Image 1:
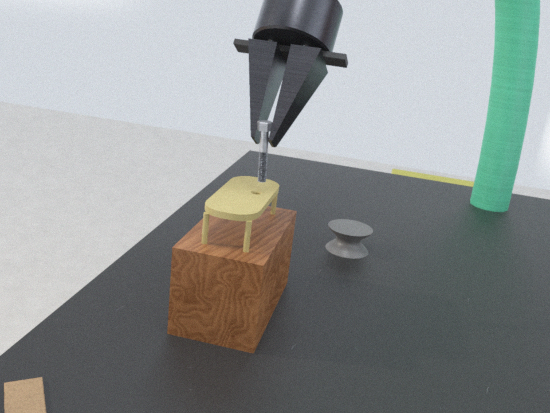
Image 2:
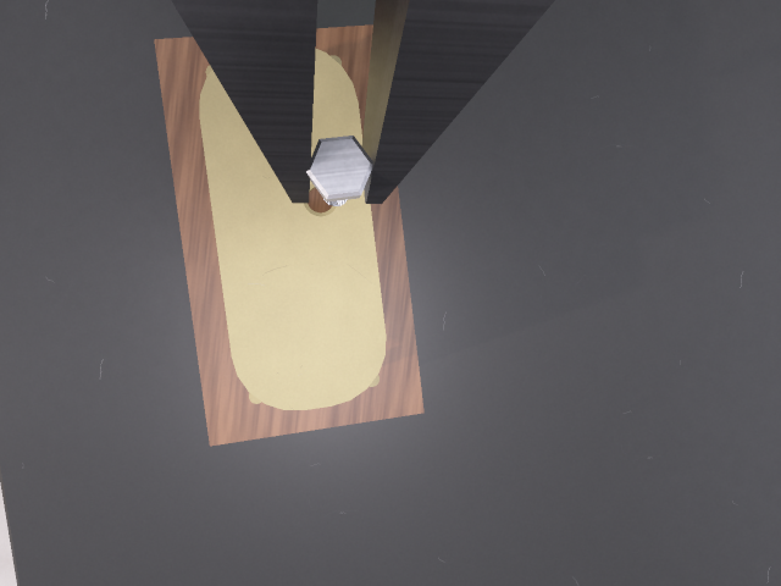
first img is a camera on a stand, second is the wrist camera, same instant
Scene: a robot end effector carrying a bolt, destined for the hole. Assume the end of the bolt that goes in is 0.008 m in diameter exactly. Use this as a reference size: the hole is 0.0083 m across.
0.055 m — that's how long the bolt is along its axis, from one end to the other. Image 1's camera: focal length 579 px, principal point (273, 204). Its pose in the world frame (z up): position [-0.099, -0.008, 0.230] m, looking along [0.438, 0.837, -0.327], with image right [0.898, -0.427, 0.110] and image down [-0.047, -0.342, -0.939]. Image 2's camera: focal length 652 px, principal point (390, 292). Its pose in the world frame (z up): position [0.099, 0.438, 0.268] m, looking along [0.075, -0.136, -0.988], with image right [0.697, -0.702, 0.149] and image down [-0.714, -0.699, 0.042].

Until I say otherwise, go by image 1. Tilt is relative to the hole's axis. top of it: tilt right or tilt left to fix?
right
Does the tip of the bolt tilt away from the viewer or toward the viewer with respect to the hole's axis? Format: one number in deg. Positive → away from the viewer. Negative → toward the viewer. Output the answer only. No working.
0
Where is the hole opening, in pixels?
(256, 192)
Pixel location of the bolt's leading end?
(261, 181)
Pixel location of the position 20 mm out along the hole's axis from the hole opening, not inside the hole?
(258, 171)
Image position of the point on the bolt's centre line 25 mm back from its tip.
(263, 154)
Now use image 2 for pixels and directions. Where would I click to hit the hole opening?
(320, 198)
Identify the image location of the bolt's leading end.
(335, 193)
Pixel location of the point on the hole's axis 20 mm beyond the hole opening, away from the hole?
(323, 191)
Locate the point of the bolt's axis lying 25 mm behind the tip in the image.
(337, 183)
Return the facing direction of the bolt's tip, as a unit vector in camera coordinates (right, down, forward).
[-0.10, -0.05, 0.99]
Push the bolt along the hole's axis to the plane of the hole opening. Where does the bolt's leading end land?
(333, 197)
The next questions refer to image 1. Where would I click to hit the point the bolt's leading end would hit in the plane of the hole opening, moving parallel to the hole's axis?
(260, 193)
